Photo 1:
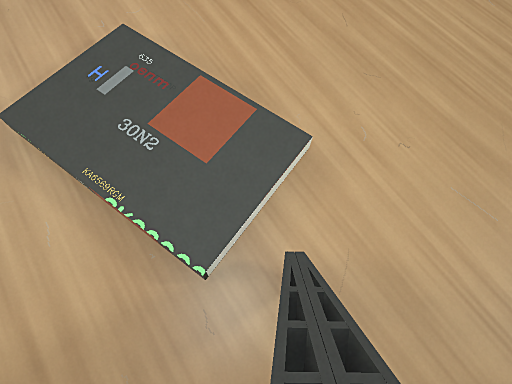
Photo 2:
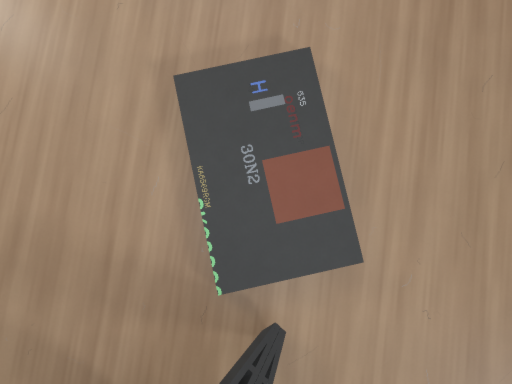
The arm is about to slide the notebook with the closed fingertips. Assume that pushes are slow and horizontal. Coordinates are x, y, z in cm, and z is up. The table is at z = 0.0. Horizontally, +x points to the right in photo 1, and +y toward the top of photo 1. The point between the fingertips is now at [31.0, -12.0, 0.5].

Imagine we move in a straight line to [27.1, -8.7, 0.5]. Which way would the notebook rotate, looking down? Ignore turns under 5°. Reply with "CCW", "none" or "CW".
none
